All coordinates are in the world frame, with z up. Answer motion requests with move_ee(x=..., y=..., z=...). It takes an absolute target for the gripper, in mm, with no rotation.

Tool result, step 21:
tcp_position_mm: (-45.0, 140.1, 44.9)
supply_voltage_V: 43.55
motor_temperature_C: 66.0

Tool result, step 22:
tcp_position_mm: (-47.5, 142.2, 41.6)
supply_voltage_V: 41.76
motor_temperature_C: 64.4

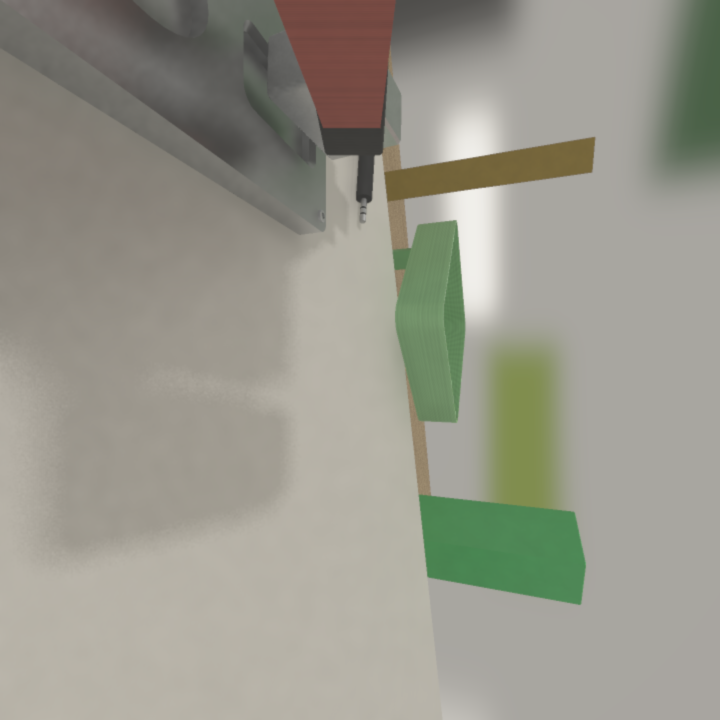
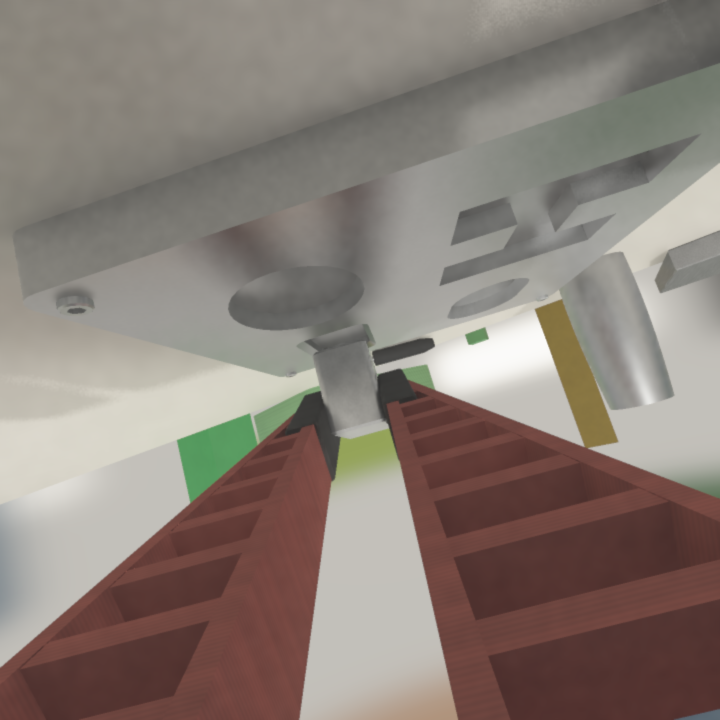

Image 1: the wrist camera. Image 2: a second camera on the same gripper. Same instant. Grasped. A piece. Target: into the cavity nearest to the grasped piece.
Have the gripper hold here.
move_ee(x=-47.5, y=142.2, z=41.6)
